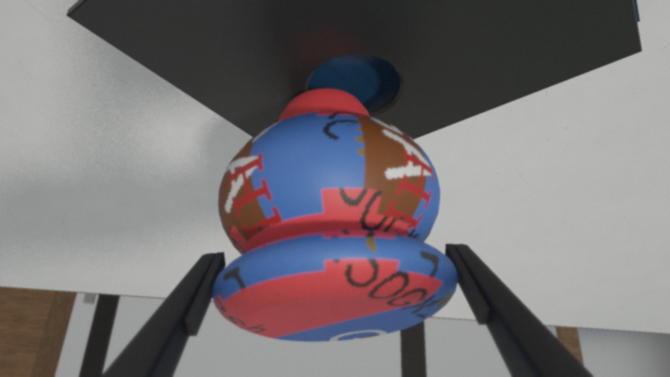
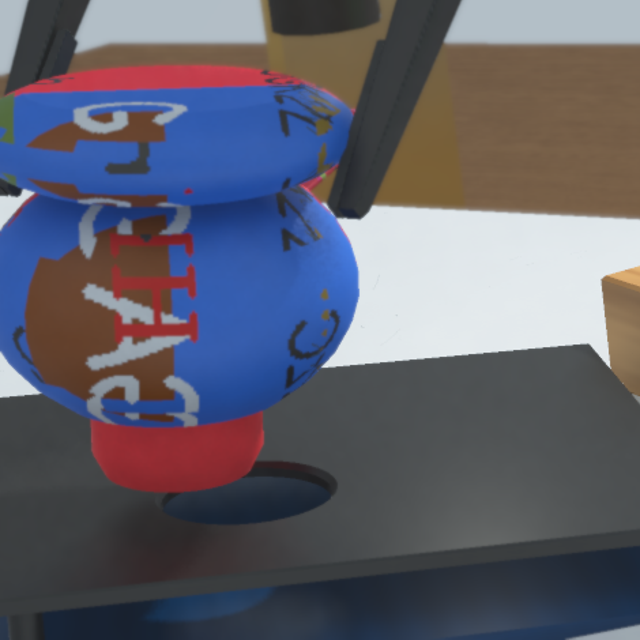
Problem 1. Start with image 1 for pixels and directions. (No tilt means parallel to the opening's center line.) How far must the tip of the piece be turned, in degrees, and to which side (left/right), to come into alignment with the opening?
2 degrees, right
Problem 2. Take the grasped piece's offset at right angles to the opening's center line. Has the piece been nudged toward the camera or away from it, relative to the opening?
Away from it
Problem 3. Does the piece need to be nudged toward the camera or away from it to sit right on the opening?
Toward it
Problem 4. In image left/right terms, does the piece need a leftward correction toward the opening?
No
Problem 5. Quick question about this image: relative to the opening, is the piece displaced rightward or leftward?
It's displaced leftward.
